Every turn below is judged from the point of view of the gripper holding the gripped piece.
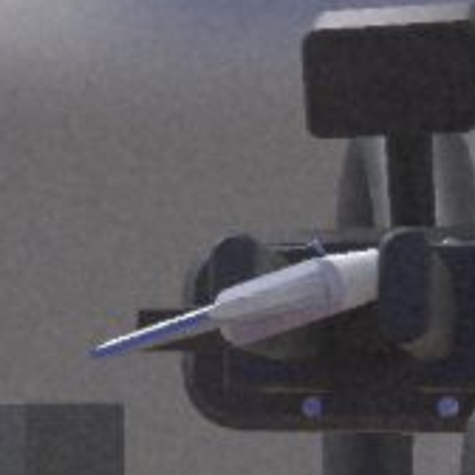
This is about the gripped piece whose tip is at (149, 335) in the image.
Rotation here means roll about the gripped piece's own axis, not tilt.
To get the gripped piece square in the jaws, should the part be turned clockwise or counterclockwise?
Counterclockwise
